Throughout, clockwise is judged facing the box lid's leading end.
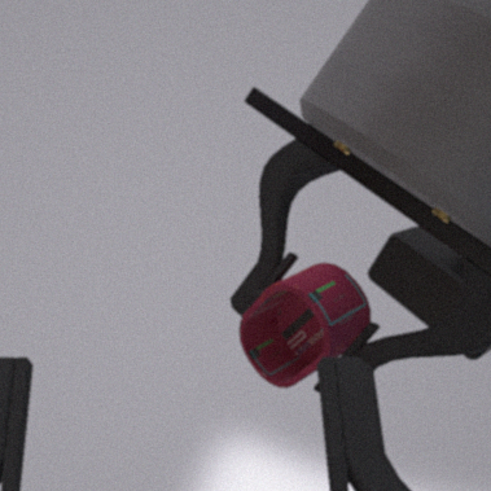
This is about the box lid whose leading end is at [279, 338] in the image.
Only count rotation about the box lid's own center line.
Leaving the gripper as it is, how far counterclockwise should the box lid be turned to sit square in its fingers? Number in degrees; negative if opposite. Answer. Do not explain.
17

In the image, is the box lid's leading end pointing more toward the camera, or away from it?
toward

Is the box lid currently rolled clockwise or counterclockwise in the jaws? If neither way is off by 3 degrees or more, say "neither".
clockwise
